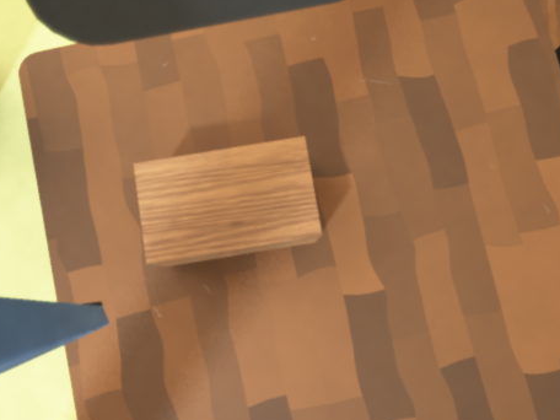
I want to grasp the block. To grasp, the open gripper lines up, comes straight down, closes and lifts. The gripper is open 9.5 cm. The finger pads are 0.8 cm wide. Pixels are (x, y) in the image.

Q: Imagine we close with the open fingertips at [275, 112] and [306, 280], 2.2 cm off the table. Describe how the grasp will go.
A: It's held firmly, and lifts cleanly.
